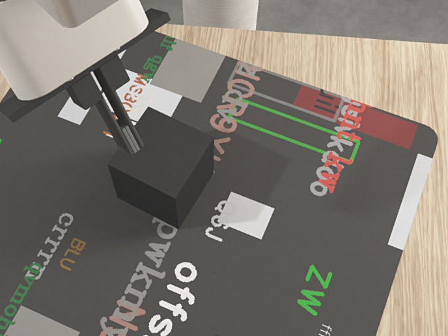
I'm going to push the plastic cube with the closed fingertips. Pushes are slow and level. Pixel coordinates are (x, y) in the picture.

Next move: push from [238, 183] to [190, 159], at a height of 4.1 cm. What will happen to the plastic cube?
It slides, and turns counterclockwise by about 30° (seen from above).
